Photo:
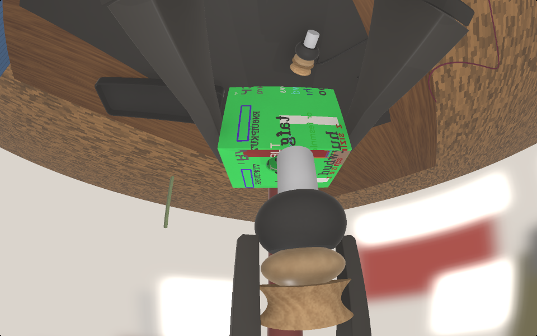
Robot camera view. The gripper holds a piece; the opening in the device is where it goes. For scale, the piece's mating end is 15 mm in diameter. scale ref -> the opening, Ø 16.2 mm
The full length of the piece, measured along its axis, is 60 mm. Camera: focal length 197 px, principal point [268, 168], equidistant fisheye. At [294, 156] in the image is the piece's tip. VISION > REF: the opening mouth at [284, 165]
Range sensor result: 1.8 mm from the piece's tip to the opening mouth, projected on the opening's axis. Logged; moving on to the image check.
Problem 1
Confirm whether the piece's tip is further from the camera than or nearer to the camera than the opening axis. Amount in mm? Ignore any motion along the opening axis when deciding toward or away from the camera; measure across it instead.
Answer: nearer, 9.6 mm

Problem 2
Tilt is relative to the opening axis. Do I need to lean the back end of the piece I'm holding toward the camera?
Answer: No.

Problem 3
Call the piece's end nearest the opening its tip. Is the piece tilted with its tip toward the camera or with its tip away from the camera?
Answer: It's tilted 2° with its tip away from the camera.

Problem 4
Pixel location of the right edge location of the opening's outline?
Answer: [302, 164]

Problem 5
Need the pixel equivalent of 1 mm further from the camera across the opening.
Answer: 1.1

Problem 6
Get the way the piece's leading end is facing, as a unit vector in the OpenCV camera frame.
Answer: [-0.01, -0.85, 0.52]

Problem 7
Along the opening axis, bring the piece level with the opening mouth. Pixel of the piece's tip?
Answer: [294, 152]

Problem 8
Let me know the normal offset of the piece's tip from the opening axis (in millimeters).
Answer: 10.7 mm

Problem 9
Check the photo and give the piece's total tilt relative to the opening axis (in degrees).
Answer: 3 degrees
